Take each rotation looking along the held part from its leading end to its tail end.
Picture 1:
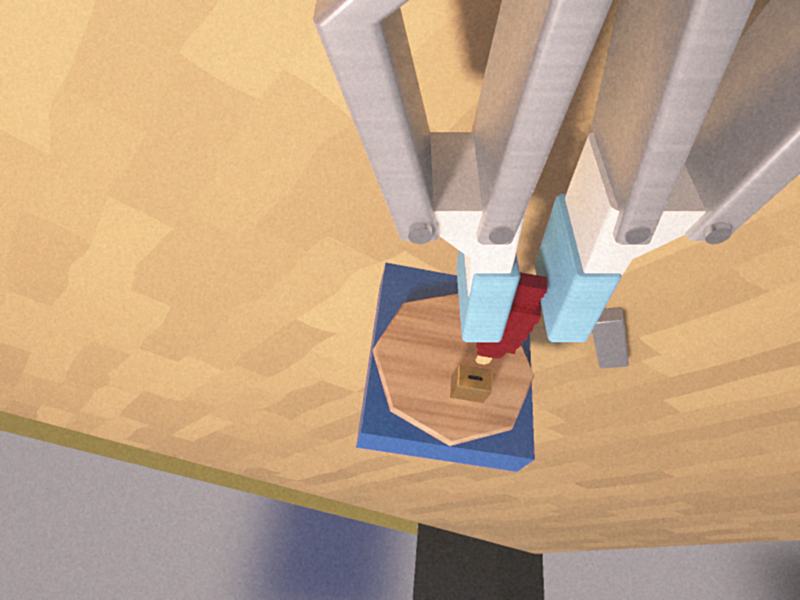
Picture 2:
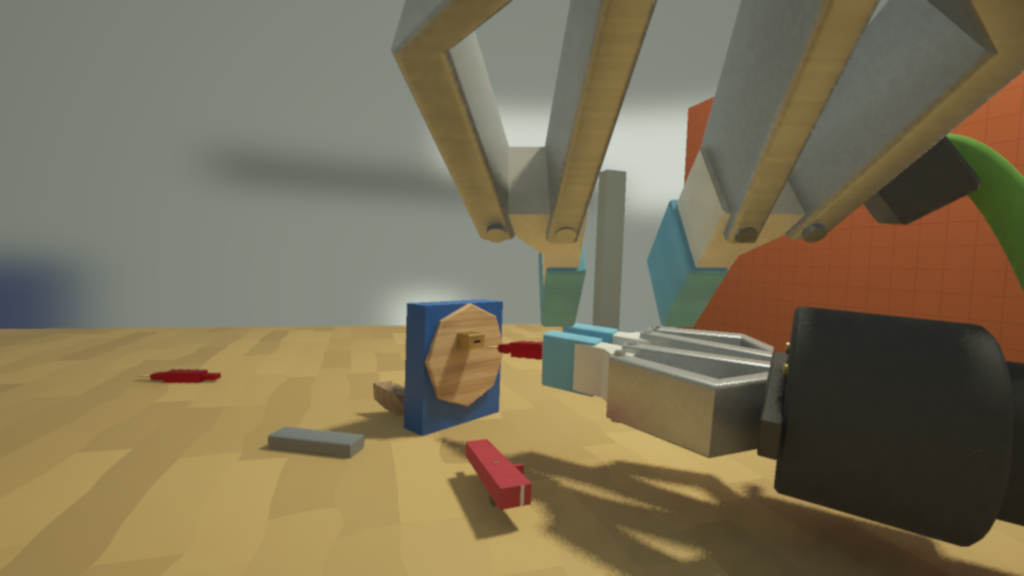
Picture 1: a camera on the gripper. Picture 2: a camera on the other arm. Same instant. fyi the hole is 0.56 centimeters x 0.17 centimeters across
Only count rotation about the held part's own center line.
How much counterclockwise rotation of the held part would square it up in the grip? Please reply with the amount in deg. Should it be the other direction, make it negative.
-8
